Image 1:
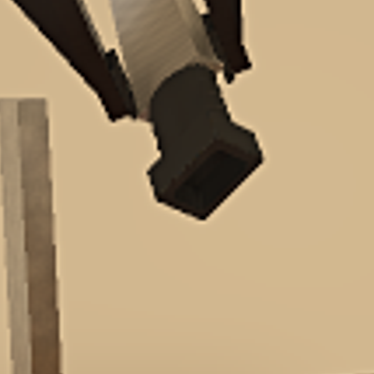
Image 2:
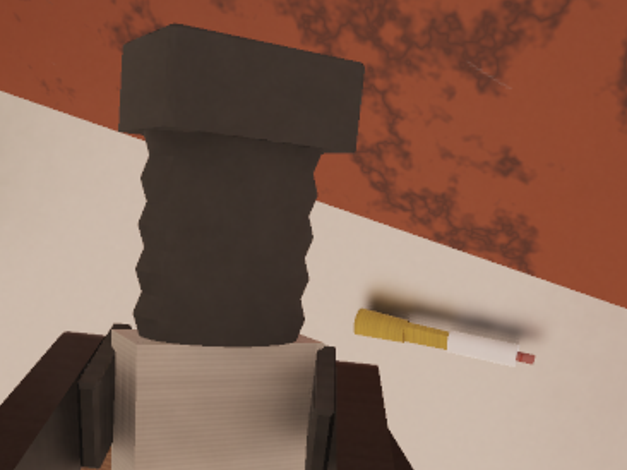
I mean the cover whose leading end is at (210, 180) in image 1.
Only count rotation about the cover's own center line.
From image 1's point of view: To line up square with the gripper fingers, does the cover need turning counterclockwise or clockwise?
clockwise

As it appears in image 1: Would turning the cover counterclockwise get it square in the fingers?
no

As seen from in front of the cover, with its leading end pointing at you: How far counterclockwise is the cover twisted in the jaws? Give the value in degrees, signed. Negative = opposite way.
32
